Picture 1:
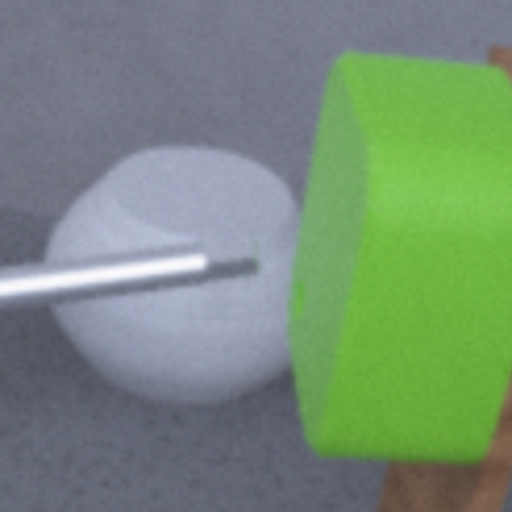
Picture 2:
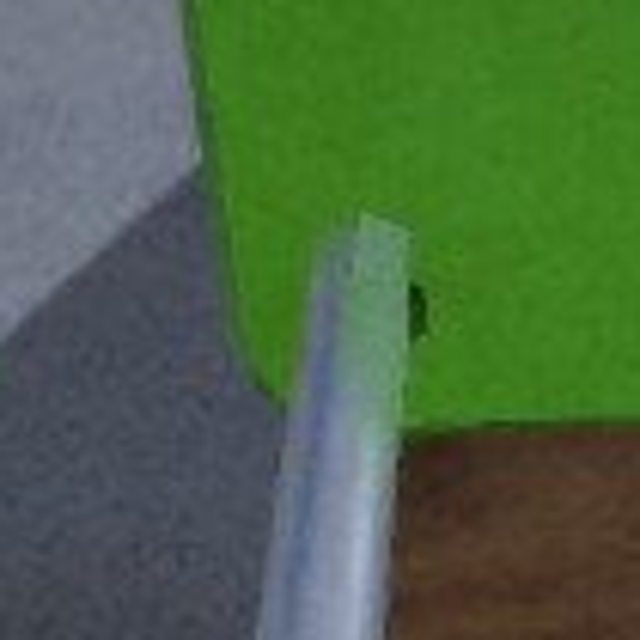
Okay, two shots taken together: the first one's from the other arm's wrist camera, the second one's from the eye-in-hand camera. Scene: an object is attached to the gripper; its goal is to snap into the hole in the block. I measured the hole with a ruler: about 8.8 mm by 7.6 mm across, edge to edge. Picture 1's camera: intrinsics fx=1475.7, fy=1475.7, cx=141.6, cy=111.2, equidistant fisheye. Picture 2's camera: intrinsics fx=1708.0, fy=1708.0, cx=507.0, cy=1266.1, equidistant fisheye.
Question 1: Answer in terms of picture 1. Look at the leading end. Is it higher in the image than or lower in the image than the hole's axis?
higher
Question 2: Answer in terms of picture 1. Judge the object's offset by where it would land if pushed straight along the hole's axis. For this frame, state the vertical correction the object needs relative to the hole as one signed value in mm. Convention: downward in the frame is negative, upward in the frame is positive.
-7.9 mm
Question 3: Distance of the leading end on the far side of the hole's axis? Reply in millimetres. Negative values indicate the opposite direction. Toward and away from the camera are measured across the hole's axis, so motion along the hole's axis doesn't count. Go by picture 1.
-5.3
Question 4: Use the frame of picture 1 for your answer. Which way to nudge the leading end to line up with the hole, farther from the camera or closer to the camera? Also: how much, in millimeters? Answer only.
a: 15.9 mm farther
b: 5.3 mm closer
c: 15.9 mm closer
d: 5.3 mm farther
d
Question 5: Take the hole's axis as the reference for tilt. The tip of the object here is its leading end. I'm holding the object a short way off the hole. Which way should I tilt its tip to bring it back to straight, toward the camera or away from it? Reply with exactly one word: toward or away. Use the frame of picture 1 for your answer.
away
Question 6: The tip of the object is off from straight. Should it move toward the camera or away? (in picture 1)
away
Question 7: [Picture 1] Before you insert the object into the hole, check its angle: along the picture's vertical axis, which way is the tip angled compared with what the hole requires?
Up
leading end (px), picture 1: [258, 255]
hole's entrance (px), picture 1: [299, 299]
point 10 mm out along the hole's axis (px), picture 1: [248, 296]
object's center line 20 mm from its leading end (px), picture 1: [152, 269]
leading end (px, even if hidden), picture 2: [365, 247]
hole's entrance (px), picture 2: [383, 312]
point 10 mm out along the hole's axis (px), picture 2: [373, 353]
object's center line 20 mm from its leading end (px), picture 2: [347, 394]
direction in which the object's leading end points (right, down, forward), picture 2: [0.01, -0.92, 0.38]
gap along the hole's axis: 9.5 mm
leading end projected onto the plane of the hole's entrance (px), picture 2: [375, 214]
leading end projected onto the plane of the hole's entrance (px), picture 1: [307, 258]
